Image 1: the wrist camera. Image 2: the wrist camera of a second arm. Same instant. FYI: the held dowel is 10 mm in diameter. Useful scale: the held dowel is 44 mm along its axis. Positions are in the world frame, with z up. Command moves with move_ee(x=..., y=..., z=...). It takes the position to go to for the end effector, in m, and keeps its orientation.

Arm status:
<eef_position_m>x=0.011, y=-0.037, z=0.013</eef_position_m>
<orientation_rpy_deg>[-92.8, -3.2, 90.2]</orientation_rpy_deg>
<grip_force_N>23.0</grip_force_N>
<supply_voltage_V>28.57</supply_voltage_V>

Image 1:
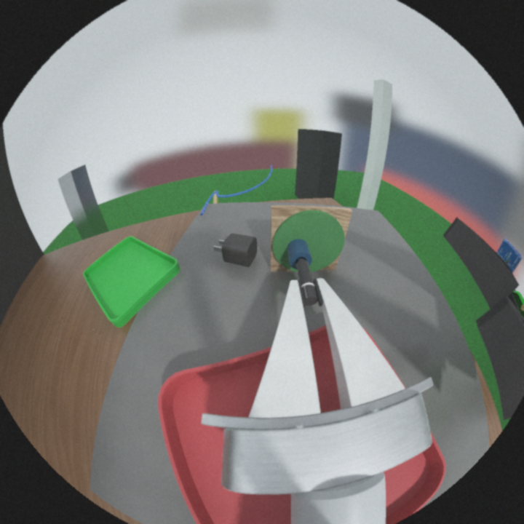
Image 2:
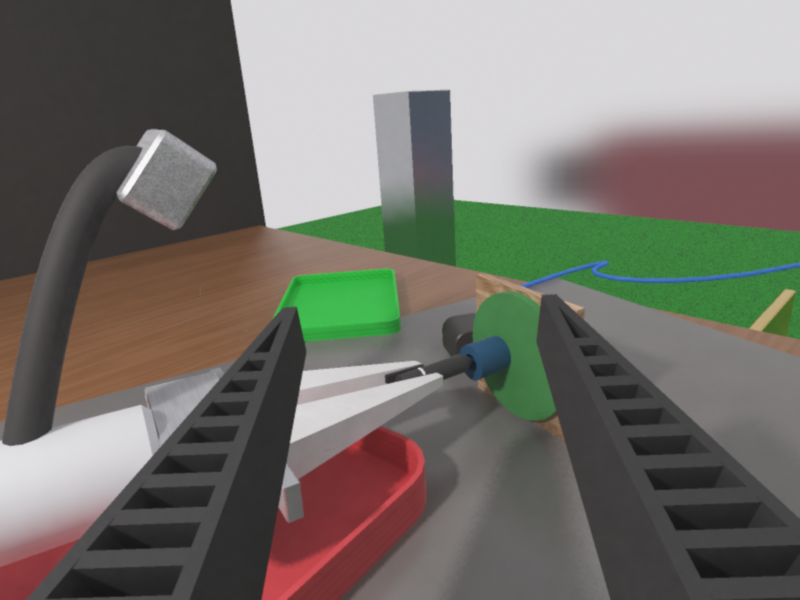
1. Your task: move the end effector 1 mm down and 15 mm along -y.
move_ee(x=0.011, y=-0.052, z=0.012)

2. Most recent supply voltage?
28.57 V
